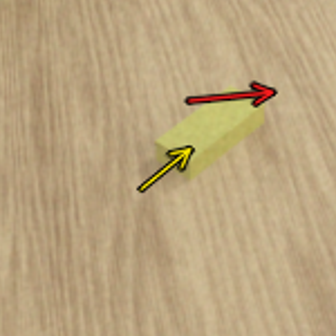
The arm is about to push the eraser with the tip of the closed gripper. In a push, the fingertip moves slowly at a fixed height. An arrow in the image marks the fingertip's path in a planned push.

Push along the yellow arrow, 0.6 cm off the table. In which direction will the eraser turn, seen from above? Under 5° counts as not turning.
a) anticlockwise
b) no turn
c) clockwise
b
